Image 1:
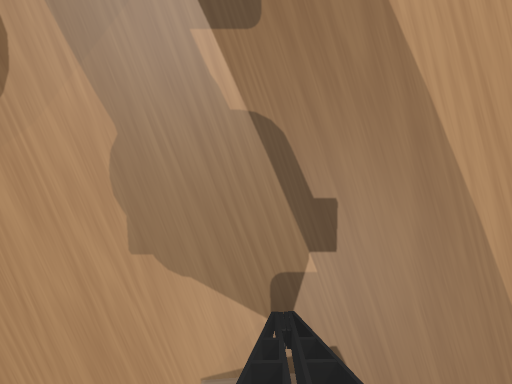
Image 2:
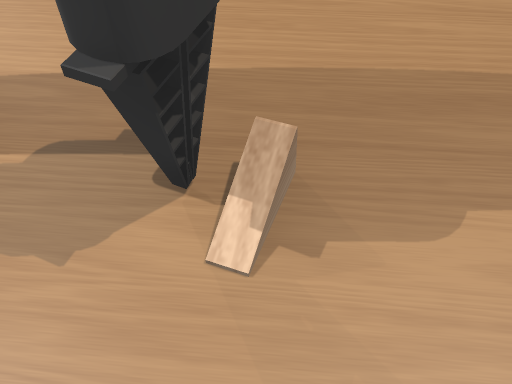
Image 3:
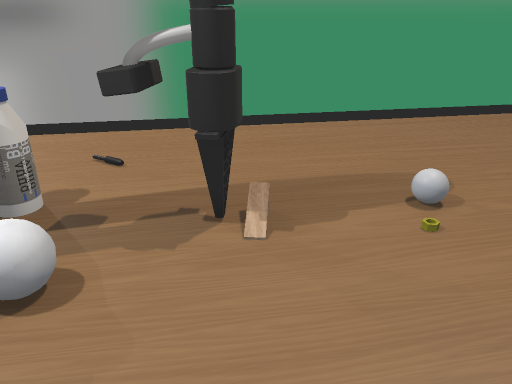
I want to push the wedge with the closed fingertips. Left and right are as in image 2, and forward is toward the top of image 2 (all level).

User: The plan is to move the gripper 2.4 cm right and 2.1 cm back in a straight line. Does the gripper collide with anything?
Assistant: Yes.
